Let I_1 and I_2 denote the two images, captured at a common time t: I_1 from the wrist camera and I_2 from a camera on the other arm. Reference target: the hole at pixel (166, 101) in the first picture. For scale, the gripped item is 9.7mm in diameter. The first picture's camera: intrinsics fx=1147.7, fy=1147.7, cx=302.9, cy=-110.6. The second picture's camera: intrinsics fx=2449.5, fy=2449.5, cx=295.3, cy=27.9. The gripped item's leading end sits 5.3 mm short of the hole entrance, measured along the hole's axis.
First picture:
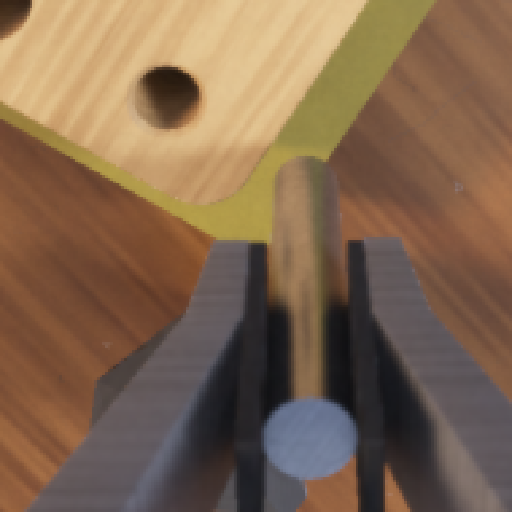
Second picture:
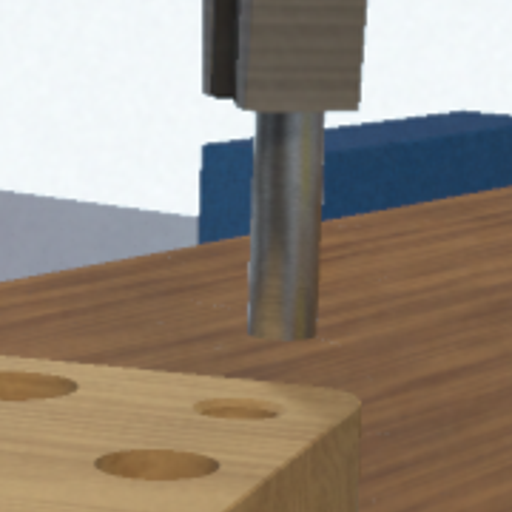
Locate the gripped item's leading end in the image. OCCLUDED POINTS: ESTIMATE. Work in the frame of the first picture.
[305, 185]
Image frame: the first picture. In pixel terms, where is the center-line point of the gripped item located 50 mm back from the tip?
[309, 407]
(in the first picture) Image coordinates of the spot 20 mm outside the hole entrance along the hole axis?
[150, 160]
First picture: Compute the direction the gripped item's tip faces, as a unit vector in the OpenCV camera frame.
[-0.01, -0.23, 0.97]
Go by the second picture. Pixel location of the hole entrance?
[239, 408]
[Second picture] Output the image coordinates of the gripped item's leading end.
[282, 333]
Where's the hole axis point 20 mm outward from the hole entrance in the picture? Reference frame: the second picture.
[244, 254]
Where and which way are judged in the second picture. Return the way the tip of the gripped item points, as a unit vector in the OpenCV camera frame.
[-0.03, 1.00, 0.07]
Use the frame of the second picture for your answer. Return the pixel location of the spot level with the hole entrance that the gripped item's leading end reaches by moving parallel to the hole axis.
[280, 371]
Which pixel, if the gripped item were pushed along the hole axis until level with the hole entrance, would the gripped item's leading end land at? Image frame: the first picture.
[305, 168]
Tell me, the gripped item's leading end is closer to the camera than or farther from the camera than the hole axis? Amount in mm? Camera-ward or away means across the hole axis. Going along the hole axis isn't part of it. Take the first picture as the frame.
Farther, 8.7 mm
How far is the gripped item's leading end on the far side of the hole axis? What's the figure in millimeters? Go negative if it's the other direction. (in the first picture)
+8.7
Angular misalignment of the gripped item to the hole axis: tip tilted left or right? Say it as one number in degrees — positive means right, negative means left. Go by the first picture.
0.0
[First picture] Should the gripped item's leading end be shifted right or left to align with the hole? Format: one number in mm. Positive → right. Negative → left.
-22.3
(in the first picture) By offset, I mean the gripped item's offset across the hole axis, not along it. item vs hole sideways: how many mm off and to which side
22.3 mm, right
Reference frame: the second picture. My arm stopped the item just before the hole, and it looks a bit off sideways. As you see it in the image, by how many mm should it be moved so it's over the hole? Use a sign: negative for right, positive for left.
+5.3 mm
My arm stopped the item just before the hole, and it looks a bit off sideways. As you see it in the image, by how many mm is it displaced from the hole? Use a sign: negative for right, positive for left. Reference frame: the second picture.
-5.3 mm
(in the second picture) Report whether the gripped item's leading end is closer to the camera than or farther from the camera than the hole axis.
Farther
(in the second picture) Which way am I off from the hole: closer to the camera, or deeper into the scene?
Deeper into the scene.
